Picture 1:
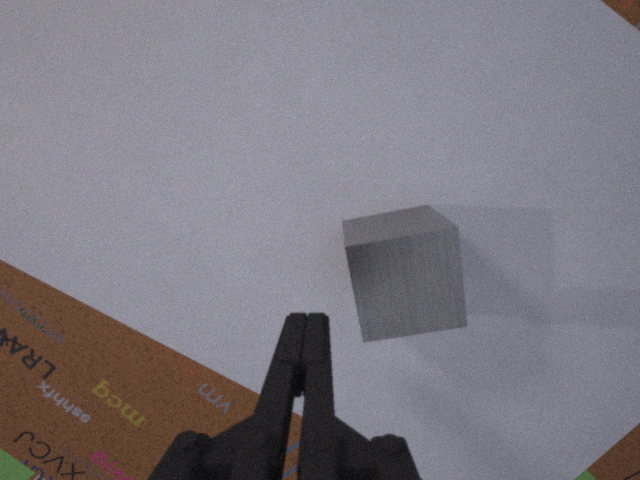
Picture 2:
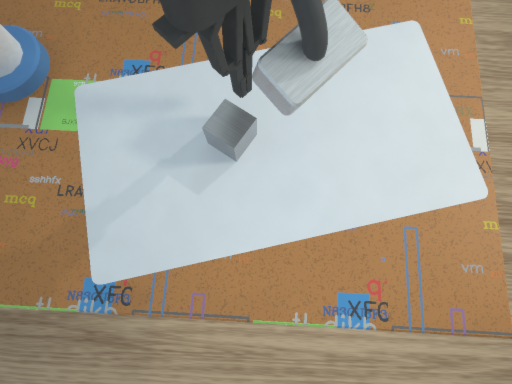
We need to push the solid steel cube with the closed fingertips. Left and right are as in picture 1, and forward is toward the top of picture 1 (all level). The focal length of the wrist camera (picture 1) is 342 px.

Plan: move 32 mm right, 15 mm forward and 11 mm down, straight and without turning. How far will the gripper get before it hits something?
About 12 mm

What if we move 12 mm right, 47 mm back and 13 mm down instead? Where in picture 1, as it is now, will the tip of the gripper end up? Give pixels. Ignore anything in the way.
(335, 402)
